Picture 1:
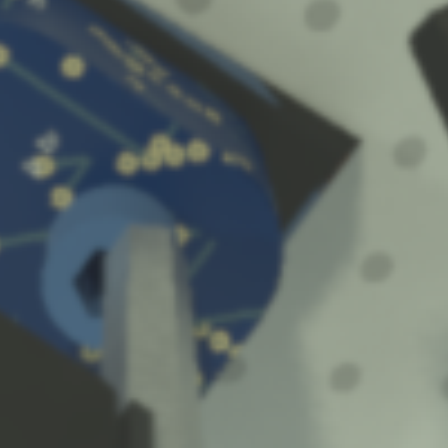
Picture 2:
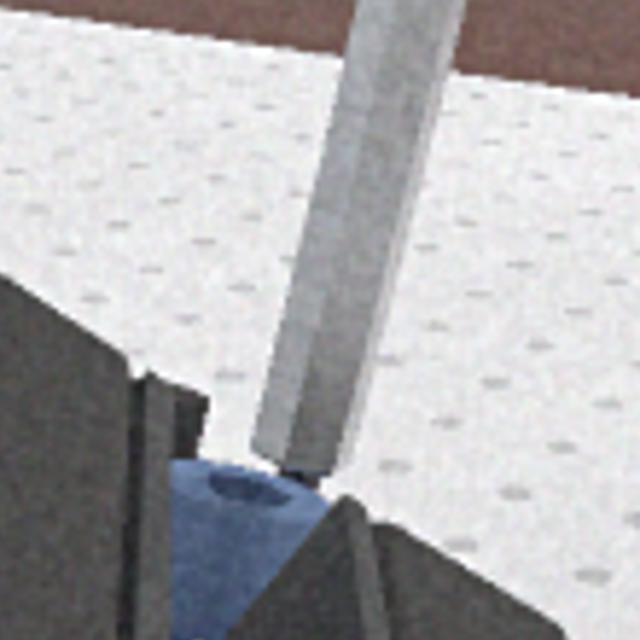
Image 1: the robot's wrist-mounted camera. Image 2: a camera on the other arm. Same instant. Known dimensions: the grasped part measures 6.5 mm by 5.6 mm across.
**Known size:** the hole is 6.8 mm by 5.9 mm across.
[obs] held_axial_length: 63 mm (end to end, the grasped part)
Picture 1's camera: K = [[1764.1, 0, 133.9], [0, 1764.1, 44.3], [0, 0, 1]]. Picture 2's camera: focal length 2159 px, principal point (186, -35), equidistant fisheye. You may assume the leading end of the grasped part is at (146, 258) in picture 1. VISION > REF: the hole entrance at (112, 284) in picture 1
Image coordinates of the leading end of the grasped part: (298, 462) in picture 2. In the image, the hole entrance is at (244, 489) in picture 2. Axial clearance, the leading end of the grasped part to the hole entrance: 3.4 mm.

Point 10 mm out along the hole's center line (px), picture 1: (111, 329)
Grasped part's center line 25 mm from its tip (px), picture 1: (149, 383)
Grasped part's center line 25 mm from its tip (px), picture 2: (397, 64)
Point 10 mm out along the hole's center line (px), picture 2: (282, 338)
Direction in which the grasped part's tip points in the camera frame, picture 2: [-0.23, 0.97, 0.02]
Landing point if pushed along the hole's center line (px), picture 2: (285, 513)
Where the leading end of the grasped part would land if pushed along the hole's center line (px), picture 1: (146, 244)
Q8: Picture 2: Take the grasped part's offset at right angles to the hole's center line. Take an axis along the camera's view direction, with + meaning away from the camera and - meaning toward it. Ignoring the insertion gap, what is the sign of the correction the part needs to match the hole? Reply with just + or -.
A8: +
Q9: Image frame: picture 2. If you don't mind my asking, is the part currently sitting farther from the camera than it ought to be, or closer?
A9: closer
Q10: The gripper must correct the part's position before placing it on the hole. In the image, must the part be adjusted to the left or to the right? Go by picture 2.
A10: To the left
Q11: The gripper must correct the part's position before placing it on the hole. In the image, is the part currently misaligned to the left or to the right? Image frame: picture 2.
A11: To the right
